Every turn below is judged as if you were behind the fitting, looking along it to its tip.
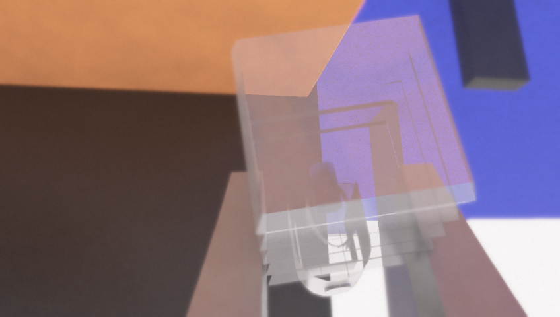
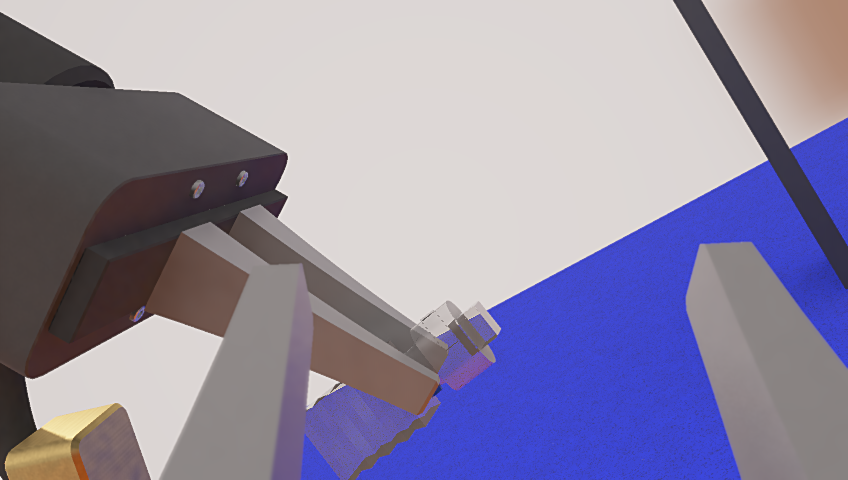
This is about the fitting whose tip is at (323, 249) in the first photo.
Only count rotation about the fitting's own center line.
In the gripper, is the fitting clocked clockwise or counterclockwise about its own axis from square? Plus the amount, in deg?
Counterclockwise, 6°
